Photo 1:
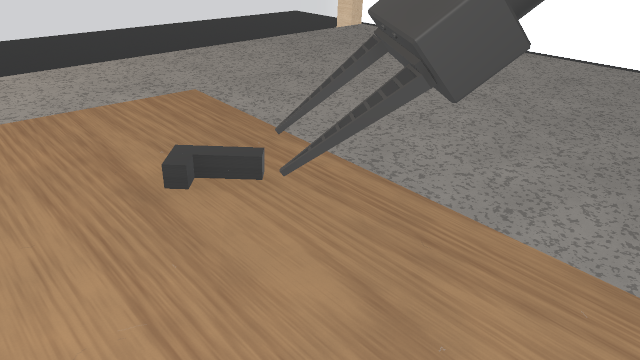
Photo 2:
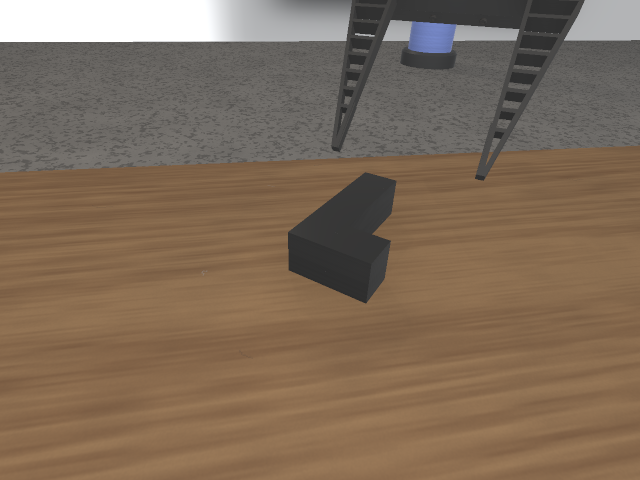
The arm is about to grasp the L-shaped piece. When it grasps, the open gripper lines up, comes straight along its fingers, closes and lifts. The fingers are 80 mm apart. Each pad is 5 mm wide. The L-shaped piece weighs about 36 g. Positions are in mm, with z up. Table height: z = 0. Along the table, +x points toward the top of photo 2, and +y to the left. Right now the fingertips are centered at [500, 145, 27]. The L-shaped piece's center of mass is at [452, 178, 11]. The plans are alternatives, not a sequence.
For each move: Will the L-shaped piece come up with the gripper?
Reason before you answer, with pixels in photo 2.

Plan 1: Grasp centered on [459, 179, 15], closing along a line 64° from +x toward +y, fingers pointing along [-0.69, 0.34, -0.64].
Open fingertips: [278, 195] and [425, 235]
Their height above the table: 15 mm
Way in: clear.
The fingers overlap it by 13 mm from their tips.
Width at the pads: 20 mm
Once gripped, the pads press on it about 5° from head-on.
Weight: about 36 g
Center of mass: [349, 229]
The pads can hold that.
Answer: Yes

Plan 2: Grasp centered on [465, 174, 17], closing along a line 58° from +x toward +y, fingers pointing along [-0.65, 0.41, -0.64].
Open fingertips: [293, 184] and [432, 228]
Their height above the table: 17 mm
Way in: clear.
The fingers overlap it by 9 mm from their tips.
Width at the pads: 18 mm
Once gripped, the pads press on it head-on.
Weight: about 36 g
Center of mass: [349, 229]
The pads can hold that.
Answer: Yes
